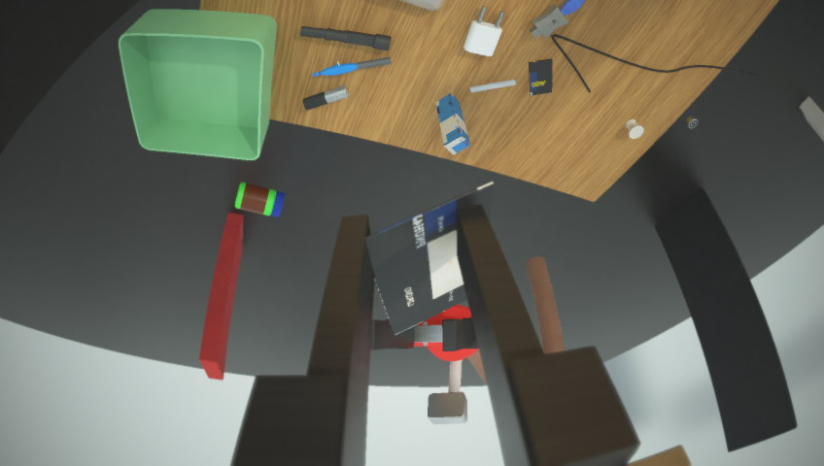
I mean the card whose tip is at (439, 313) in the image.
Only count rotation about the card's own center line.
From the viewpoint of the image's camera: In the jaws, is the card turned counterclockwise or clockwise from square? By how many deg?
Counterclockwise, 22°
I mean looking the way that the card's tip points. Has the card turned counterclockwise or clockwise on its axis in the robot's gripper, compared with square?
Counterclockwise
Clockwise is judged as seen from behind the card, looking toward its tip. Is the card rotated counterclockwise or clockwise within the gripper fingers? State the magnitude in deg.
Counterclockwise, 22°
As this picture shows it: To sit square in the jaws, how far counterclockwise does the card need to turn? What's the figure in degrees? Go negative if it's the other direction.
-22
